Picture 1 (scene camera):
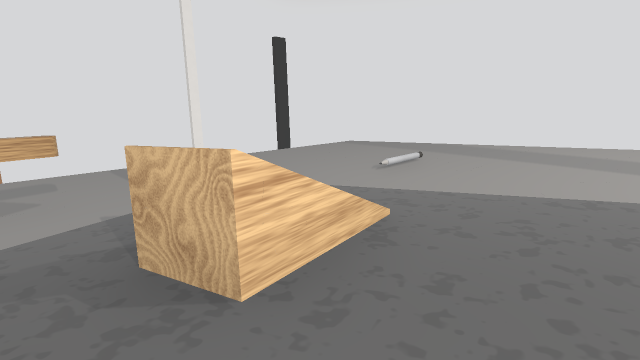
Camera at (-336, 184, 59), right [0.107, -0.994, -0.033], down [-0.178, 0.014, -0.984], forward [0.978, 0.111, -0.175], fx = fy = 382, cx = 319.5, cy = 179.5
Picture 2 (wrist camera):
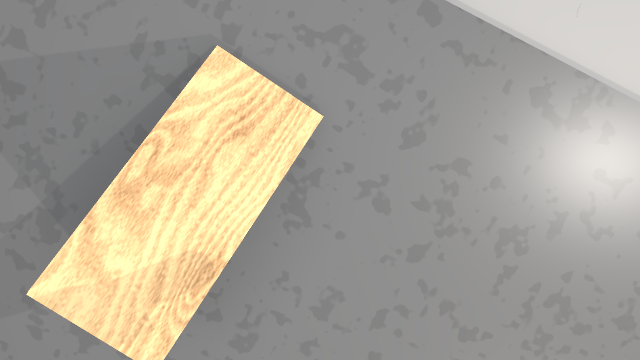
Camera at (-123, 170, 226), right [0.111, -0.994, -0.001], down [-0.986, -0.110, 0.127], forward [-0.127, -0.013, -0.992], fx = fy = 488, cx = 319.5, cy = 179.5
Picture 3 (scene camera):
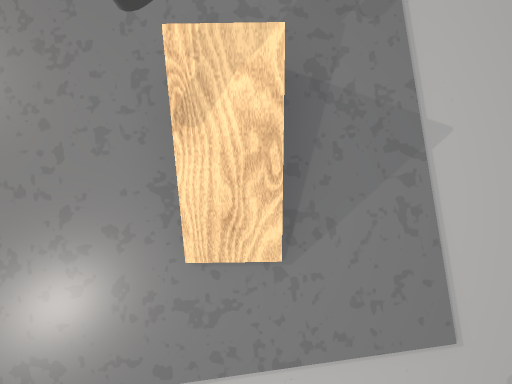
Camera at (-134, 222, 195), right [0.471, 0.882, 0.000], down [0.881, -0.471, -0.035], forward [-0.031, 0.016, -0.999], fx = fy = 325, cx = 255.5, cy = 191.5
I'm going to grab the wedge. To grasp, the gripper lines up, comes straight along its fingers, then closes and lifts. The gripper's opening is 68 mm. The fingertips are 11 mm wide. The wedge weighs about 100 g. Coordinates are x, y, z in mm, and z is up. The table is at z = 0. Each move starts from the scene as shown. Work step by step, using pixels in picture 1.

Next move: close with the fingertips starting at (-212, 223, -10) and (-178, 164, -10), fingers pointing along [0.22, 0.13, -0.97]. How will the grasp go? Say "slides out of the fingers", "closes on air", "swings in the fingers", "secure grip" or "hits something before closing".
Open fingertips: (256, 307) and (410, 270)
Their height above the table: -10 mm
Way in: a finger hits the wedge at (230, 150).
Answer: hits something before closing

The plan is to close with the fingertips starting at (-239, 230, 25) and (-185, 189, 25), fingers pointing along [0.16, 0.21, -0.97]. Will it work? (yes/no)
Open fingertips: (196, 239) and (350, 195)
Their height above the table: 25 mm
Way in: clear.
The fingers overlap it by 15 mm from their tips.
They only catch its edge, so the first finger pushes it aside.
Answer: no
